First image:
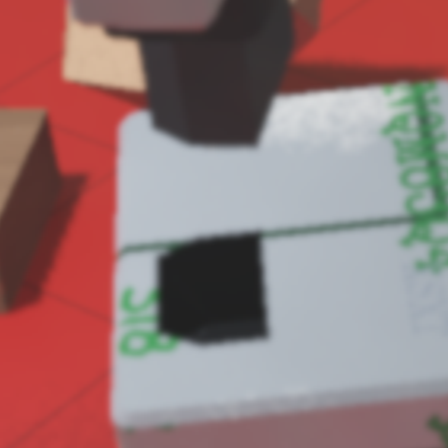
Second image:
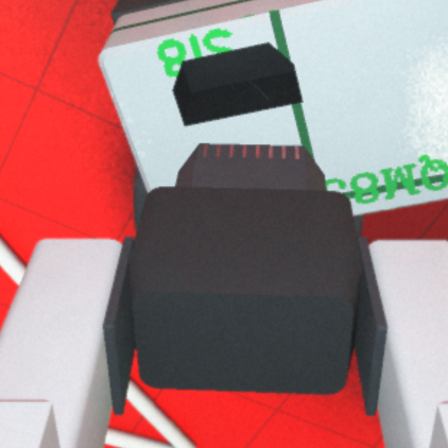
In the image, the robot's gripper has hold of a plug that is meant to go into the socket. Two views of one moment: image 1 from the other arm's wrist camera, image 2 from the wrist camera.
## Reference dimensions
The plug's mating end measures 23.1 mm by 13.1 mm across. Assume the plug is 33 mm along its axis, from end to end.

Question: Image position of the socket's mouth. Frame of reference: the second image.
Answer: [234, 83]
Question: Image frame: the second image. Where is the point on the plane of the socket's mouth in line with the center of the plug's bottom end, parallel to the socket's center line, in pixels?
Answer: [253, 102]
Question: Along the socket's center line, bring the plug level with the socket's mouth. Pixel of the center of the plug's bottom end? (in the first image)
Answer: [247, 272]
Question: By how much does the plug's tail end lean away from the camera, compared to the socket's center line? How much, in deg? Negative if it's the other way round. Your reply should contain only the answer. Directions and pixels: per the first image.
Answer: -1
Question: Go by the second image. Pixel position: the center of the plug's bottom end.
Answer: [251, 178]
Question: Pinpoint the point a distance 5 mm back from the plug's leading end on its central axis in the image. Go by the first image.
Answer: [217, 56]
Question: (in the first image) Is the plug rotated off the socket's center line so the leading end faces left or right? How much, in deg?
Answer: Right, 1°
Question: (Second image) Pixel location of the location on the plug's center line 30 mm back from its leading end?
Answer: [243, 324]
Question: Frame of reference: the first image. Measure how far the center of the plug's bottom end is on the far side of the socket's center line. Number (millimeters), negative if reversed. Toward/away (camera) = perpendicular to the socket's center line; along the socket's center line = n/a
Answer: 2.2
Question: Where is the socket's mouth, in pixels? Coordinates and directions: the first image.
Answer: [210, 288]
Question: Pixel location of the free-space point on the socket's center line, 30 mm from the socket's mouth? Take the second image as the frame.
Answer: [227, 175]
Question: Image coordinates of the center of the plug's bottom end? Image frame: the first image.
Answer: [223, 94]
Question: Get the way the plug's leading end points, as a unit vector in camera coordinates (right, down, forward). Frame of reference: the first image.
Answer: [0.07, 0.73, 0.68]
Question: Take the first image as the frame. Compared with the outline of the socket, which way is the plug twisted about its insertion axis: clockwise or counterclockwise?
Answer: It's twisted clockwise.
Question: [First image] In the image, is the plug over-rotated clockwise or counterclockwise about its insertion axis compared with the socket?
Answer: clockwise
